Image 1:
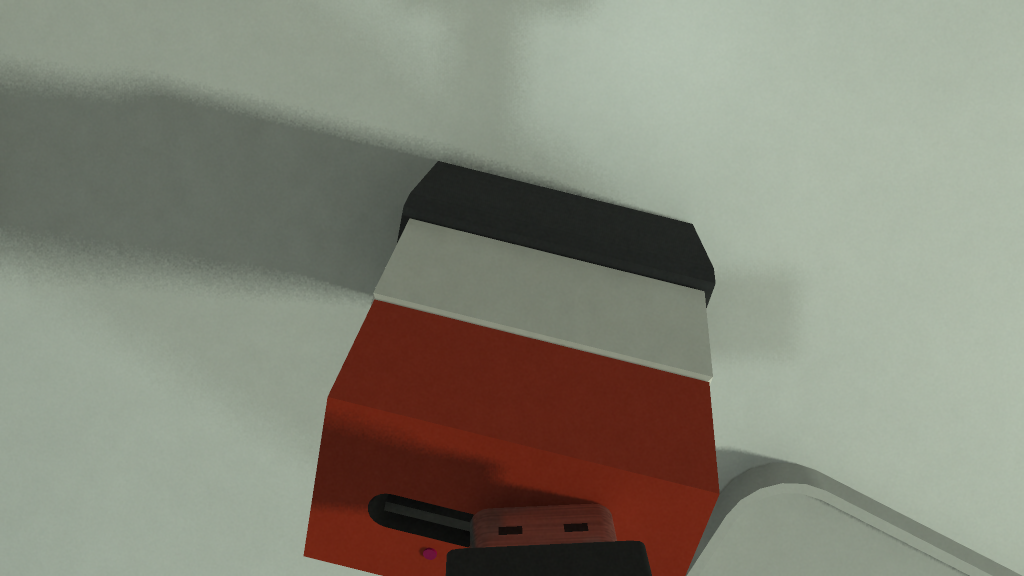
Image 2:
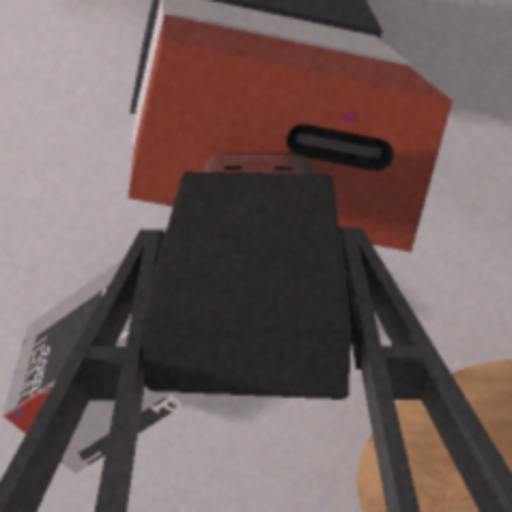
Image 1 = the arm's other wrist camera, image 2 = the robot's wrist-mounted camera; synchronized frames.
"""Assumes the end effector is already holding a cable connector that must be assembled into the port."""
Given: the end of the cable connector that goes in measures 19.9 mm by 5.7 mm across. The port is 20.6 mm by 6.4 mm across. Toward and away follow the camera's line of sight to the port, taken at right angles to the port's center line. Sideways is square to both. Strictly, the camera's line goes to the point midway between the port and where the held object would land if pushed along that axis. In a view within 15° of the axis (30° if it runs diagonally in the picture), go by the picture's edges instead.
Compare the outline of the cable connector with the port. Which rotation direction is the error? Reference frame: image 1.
Counterclockwise

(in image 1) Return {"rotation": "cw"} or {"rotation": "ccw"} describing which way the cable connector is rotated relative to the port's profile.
{"rotation": "ccw"}

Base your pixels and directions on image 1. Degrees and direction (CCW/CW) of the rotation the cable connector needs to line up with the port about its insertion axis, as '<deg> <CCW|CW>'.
14 CW

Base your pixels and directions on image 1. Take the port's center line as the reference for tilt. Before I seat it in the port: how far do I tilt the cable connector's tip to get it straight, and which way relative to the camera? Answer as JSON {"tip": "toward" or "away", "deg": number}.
{"tip": "toward", "deg": 7}

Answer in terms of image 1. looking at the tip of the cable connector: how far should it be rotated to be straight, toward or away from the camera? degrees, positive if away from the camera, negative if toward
-7°

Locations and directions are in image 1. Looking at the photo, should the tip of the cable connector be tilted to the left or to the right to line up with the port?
To the right.

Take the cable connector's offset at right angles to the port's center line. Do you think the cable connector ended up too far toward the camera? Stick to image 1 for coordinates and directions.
Yes

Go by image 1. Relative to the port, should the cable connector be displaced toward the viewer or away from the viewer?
Away from the viewer

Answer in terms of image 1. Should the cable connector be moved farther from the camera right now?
Yes

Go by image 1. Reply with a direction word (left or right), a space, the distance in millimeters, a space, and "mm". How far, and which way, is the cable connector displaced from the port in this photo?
right 14.4 mm

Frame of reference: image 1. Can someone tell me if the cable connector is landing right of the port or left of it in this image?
It's landing right of it.

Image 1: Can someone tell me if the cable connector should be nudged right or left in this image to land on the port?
It should be nudged left.
